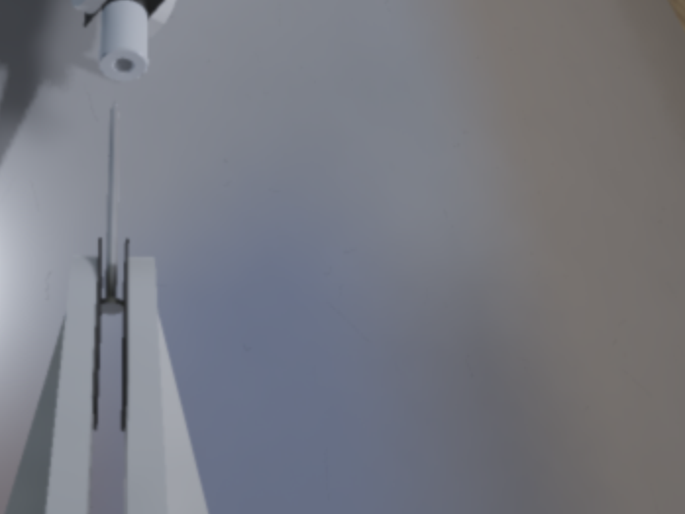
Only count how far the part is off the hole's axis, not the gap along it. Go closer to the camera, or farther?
Farther.

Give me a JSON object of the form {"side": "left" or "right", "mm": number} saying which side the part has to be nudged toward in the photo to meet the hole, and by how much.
{"side": "right", "mm": 2}
